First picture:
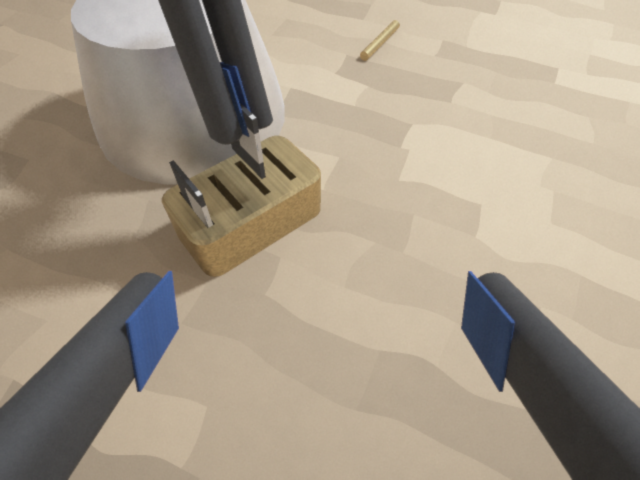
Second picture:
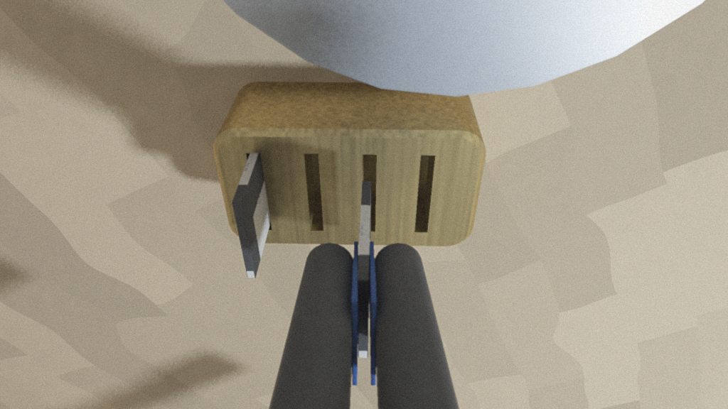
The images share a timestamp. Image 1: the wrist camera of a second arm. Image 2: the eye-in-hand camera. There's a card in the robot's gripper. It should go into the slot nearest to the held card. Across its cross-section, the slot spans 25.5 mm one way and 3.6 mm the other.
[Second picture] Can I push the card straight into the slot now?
Yes. It's lined up and straight, so push it straight in.
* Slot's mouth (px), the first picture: [252, 177]
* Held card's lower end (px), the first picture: [248, 163]
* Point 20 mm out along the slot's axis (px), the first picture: [245, 144]
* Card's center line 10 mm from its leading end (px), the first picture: [245, 146]
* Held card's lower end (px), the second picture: [366, 219]
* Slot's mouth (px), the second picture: [369, 195]
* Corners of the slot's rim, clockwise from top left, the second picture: [362, 154], [376, 154], [375, 231], [362, 231]
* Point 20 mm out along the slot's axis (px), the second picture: [367, 247]
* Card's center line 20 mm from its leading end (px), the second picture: [364, 278]
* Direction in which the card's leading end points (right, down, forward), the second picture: [0.03, -0.62, 0.79]
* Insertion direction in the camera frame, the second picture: [0.03, -0.62, 0.78]
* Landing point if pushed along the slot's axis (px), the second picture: [367, 196]
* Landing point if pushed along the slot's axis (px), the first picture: [251, 178]

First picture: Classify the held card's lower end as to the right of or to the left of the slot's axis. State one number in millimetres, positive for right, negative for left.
0
